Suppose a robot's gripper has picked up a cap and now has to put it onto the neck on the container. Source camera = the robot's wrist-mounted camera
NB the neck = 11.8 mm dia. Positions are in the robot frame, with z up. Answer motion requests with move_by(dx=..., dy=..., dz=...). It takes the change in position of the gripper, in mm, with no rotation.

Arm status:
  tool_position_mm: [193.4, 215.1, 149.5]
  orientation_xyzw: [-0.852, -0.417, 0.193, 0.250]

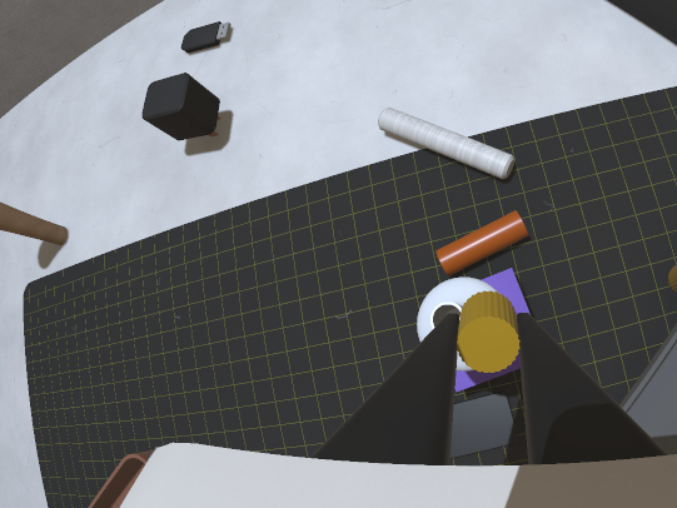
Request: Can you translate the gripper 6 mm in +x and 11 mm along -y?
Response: move_by(dx=6.0, dy=-11.0, dz=0.0)
